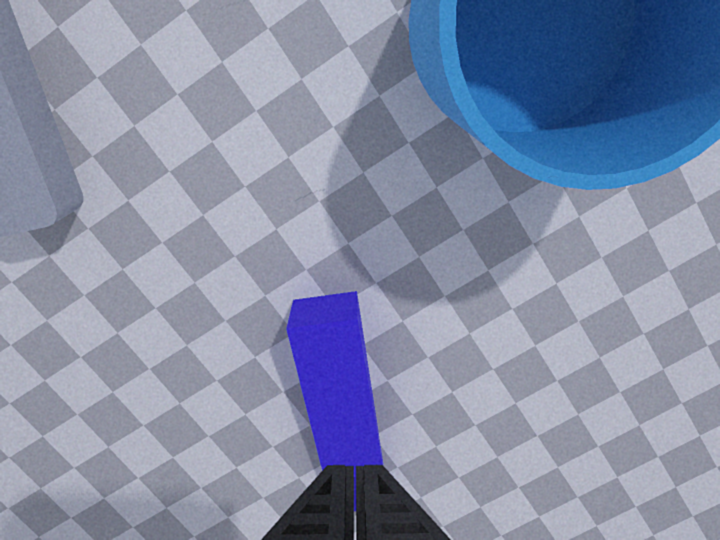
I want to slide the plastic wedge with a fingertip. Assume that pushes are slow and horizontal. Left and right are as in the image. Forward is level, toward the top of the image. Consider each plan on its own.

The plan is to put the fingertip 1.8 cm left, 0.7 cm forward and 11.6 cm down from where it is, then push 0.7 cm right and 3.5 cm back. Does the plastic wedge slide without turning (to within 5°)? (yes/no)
yes

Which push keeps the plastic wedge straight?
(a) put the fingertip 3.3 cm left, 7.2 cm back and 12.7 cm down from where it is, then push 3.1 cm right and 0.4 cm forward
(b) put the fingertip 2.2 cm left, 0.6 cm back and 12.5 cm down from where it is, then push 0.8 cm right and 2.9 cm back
(b)

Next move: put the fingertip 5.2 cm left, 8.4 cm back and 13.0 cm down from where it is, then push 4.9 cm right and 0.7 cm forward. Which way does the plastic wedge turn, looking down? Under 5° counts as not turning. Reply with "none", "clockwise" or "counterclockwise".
counterclockwise
